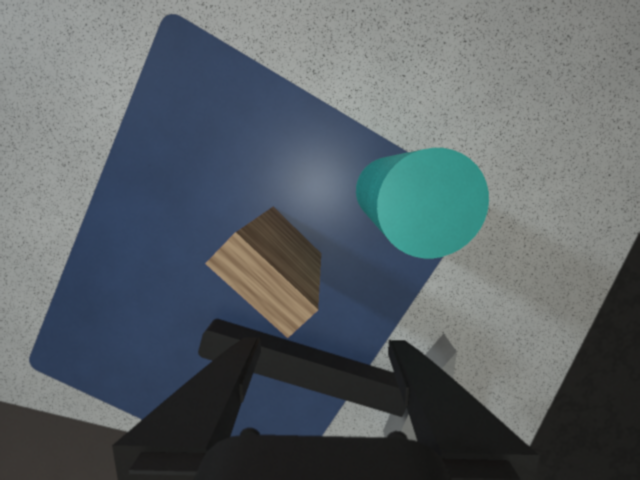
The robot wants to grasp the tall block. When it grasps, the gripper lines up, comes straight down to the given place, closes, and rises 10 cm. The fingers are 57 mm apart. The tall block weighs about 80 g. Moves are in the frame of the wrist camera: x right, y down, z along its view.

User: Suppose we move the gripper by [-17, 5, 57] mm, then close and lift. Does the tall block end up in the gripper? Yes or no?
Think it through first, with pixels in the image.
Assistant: Open fingertips: [250, 322] and [341, 323]
Their height above the table: 73 mm
Way in: clear.
Between the pads: nothing. They close 6 mm to the side of it.
Answer: No

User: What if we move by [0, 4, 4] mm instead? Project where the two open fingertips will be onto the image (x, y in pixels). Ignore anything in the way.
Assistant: [262, 349] and [386, 351]

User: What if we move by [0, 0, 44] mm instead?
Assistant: [275, 319] and [371, 321]

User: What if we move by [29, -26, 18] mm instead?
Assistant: [323, 281] and [437, 283]

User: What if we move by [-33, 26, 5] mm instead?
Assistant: [191, 395] and [313, 398]

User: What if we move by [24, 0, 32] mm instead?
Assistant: [315, 325] and [419, 327]

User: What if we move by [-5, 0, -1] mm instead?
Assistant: [249, 345] and [377, 347]

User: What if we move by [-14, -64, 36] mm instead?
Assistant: [247, 209] and [348, 210]
